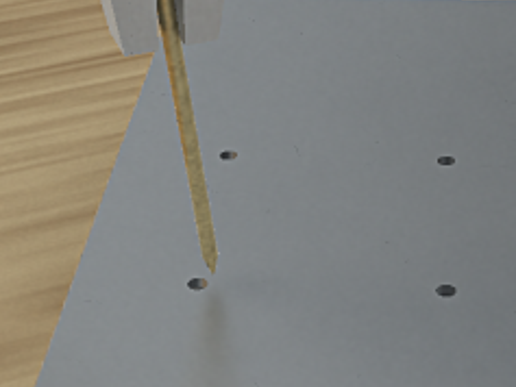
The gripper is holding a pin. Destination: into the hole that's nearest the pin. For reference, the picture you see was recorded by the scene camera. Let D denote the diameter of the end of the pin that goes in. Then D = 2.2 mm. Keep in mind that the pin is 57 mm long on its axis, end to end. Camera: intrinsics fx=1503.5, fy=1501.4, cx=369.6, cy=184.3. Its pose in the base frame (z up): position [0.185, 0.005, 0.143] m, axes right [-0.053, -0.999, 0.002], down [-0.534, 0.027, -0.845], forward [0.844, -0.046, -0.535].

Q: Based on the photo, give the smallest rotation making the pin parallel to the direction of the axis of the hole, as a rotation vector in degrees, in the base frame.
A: [5, 5, 0]

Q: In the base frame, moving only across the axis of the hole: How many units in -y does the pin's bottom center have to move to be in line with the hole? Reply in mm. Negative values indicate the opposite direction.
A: -2.2
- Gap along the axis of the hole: 1.3 mm

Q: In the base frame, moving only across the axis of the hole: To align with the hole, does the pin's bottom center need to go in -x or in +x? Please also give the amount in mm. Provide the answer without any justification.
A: -x, 0.5 mm

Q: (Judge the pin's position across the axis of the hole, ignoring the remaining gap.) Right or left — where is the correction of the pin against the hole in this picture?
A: Left

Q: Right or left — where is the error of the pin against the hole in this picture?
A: Right

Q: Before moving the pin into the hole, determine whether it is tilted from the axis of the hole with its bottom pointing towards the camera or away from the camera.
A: Away
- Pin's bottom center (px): (213, 273)

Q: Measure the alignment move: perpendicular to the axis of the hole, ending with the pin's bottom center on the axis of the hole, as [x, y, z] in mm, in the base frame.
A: [-0.5, 2.2, 0.0]
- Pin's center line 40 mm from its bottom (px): (168, 22)
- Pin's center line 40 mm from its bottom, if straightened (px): (195, 8)

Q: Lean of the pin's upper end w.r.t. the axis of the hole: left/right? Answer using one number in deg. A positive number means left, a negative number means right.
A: 5

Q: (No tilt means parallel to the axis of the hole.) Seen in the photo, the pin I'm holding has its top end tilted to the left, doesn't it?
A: Yes
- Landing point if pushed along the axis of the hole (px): (213, 281)
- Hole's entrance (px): (197, 283)
